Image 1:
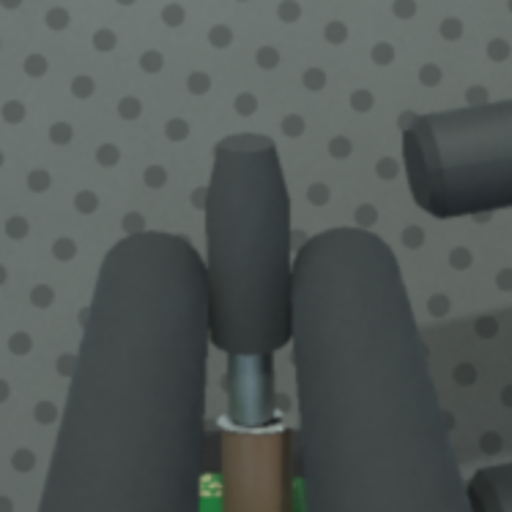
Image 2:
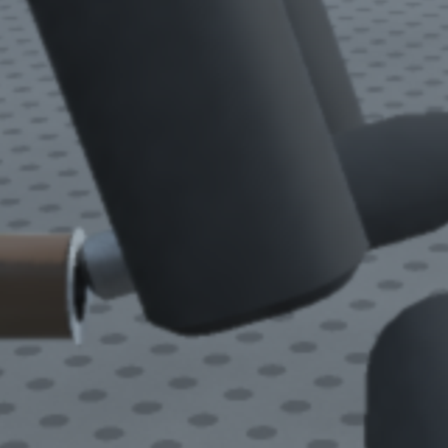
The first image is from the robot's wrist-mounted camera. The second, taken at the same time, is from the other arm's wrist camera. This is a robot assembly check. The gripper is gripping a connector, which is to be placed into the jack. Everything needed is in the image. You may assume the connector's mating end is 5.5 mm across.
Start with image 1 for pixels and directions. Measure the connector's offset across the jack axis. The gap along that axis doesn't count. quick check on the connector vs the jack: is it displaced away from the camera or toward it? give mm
toward the camera, 1.1 mm
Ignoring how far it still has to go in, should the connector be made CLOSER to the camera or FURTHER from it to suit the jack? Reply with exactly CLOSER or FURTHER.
FURTHER
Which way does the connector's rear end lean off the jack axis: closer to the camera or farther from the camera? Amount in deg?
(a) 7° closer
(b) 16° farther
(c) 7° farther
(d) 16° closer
d
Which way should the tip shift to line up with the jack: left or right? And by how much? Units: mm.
Right, 0.6 mm
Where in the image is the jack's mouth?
(257, 420)
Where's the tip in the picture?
(251, 417)
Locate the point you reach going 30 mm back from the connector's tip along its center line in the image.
(247, 183)
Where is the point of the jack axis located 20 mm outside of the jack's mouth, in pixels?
(255, 254)
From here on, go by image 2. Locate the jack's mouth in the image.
(79, 286)
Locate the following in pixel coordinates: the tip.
(87, 271)
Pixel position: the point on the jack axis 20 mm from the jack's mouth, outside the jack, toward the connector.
(325, 284)
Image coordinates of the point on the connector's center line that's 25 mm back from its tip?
(381, 183)
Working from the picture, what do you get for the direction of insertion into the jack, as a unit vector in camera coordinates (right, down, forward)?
[-0.99, 0.03, 0.16]
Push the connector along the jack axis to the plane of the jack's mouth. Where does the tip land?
(79, 271)
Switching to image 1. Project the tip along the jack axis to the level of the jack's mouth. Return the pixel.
(252, 423)
